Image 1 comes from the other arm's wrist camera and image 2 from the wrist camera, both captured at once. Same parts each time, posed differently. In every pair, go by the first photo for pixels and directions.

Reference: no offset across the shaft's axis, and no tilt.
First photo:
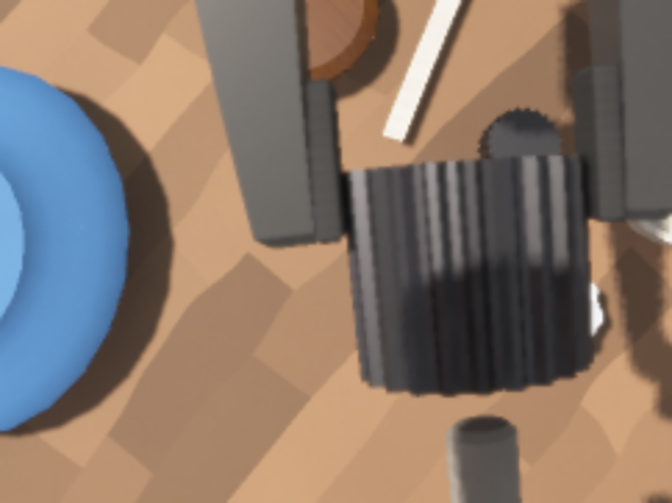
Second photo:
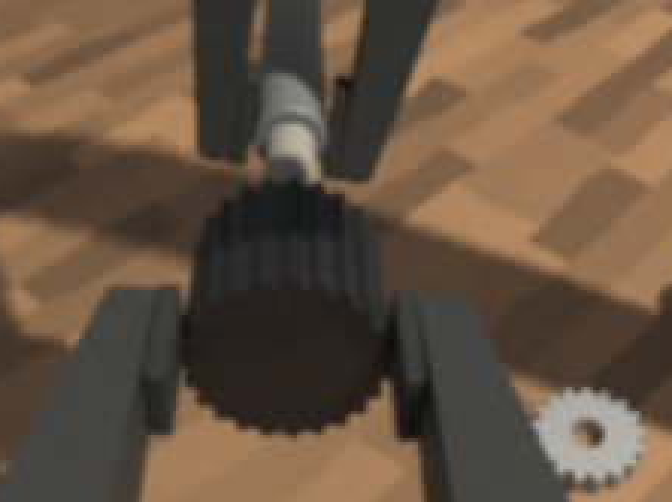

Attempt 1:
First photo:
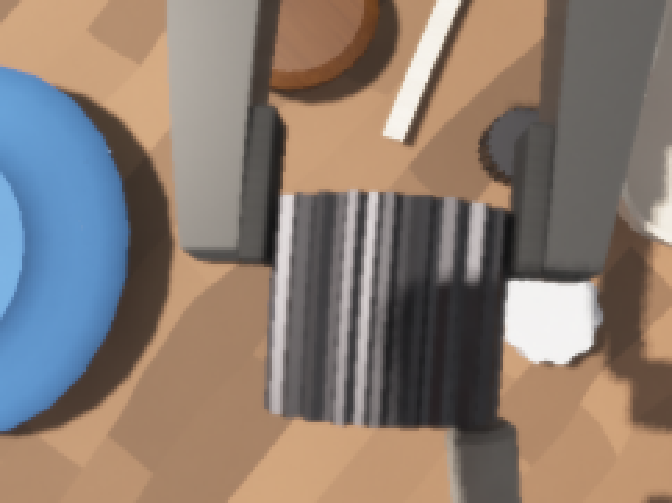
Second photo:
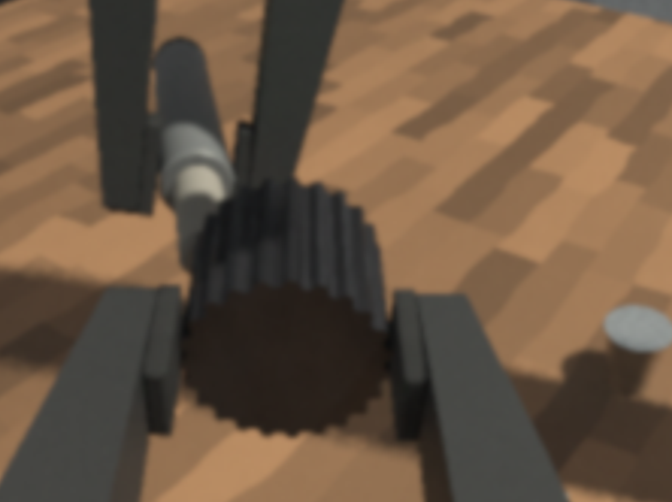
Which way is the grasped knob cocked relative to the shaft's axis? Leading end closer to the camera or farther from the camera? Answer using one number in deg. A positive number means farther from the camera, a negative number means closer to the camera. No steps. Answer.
-9
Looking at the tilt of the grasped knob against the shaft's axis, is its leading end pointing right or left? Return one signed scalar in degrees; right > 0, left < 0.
-9
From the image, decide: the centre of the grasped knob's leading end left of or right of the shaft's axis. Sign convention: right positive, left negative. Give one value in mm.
-9.8
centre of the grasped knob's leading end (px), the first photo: [381, 411]
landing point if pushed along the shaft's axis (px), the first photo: [384, 436]

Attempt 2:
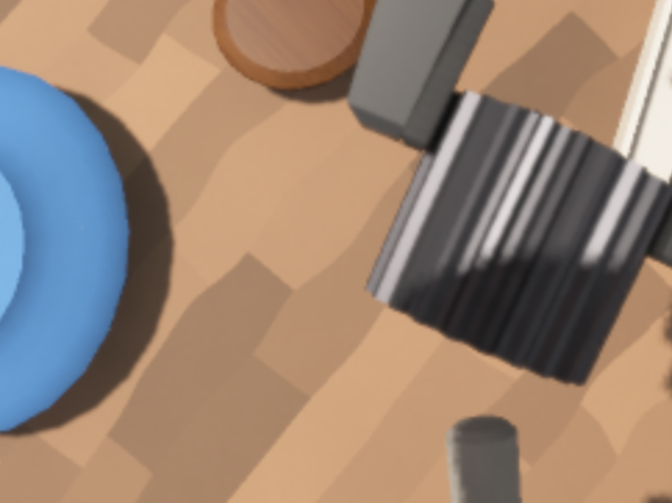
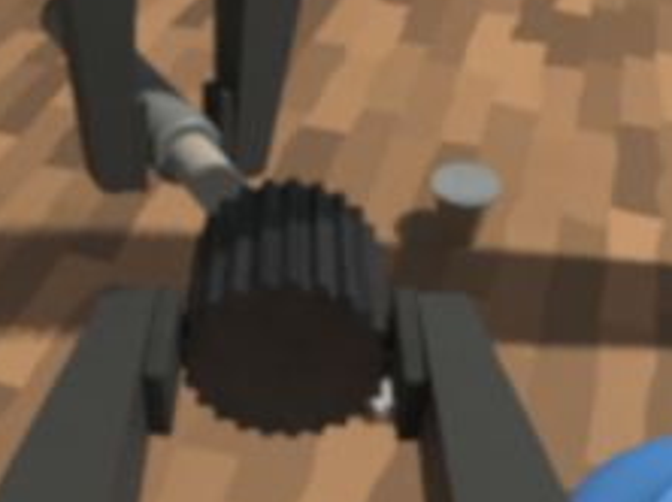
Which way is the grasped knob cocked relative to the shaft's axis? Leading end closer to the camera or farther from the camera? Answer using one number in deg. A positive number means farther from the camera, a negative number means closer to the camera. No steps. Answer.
-3
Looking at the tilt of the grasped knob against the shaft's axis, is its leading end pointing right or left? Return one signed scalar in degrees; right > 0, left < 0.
-28
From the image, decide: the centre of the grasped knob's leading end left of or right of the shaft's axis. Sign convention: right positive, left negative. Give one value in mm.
0.2
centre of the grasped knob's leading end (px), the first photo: [476, 332]
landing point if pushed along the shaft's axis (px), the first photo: [482, 428]
